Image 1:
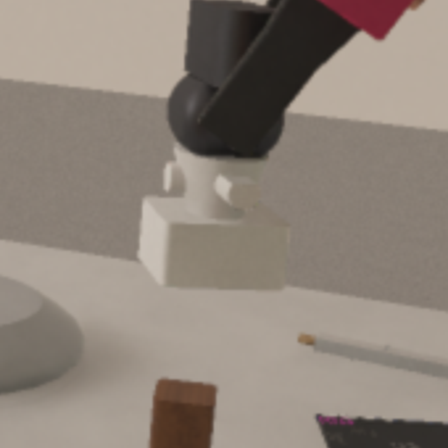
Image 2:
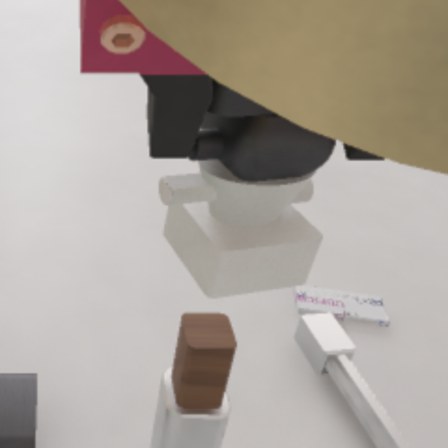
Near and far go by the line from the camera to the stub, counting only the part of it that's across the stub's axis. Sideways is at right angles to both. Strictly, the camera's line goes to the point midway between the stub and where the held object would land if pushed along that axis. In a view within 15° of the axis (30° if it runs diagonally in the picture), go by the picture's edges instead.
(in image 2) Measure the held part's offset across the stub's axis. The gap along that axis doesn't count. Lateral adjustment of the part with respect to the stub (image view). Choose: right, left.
Left
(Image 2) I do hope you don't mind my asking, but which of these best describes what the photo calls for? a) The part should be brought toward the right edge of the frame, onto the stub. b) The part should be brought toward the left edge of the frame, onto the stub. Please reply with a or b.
b
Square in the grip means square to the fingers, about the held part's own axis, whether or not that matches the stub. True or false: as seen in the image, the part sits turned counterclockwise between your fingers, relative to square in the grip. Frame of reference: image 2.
True
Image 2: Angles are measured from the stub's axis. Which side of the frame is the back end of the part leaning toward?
Right
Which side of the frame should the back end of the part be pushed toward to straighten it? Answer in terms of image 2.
Left
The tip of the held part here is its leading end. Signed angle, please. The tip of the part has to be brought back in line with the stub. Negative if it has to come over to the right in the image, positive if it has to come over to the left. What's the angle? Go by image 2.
-3°
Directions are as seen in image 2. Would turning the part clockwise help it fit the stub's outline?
Yes.
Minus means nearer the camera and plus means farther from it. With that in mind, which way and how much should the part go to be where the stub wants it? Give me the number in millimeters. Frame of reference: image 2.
+2 mm
